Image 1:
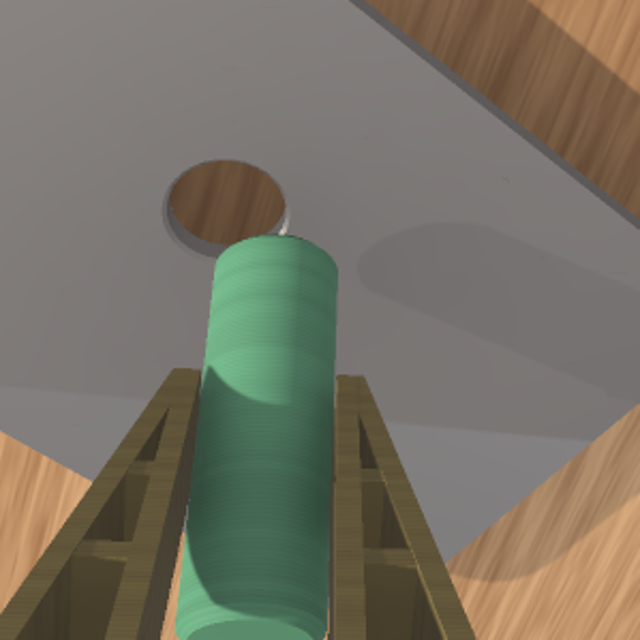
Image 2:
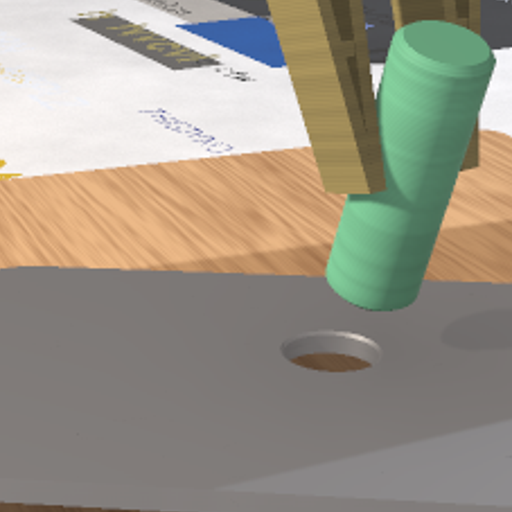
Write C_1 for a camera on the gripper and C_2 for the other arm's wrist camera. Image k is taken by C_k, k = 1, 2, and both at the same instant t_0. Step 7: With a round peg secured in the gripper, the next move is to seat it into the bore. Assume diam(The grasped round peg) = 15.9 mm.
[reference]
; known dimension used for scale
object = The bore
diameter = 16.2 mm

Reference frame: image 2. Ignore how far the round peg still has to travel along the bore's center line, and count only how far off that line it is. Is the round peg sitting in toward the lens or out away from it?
out

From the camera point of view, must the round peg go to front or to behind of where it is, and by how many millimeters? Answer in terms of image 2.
To front, 4.2 mm

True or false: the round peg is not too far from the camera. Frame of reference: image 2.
False

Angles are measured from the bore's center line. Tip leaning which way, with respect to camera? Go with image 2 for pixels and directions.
Away from the camera.

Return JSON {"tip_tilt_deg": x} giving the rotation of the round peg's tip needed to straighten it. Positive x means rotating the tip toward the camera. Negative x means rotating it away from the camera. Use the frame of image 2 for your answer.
{"tip_tilt_deg": 15}

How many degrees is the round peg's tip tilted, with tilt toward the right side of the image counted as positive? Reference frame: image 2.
-11°

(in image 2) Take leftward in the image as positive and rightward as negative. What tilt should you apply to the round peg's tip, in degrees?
-11°

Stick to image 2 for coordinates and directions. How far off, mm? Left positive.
-6.0 mm
